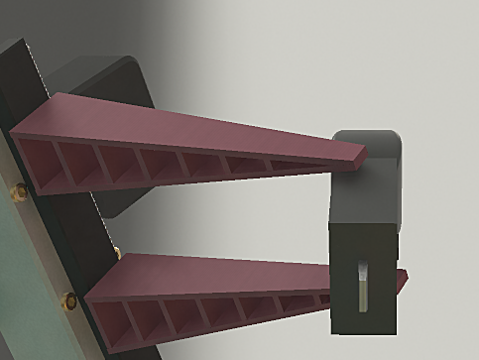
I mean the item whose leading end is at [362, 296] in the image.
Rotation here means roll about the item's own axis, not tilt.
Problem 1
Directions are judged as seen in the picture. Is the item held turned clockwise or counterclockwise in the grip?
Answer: Clockwise

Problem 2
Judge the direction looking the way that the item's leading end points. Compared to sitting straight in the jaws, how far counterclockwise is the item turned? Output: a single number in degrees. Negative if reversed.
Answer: 16

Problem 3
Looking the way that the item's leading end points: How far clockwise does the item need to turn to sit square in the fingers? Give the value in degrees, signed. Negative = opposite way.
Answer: 16
